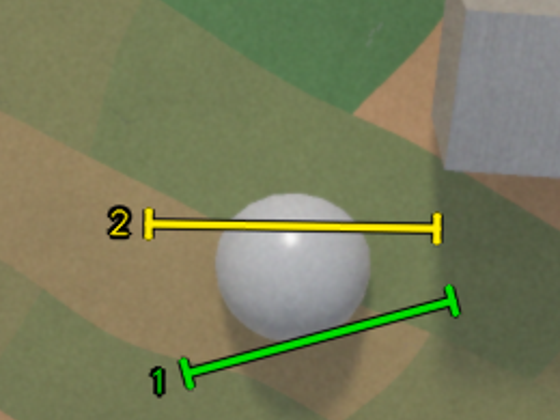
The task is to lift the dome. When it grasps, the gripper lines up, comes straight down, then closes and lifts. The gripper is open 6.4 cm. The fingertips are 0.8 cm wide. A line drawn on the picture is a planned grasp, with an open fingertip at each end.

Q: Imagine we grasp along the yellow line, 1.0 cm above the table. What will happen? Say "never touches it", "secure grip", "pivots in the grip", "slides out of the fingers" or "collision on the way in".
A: slides out of the fingers
